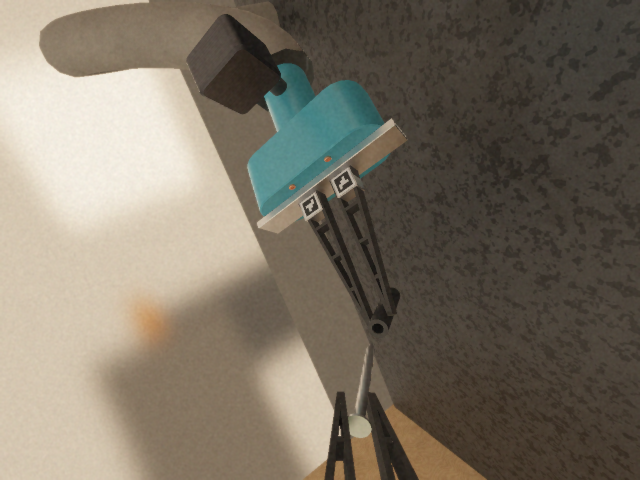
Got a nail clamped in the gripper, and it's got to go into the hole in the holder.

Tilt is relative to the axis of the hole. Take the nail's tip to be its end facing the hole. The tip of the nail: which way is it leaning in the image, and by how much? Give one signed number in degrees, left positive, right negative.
7°
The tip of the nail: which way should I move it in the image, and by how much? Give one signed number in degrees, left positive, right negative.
-7°
